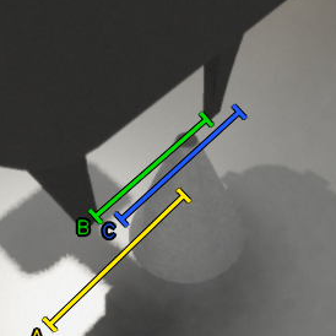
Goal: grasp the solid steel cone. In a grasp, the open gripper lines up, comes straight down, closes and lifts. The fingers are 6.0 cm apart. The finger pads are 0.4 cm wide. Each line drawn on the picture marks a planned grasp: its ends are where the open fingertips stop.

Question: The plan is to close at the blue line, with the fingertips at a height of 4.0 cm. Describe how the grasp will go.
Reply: It's held firmly, and lifts cleanly.
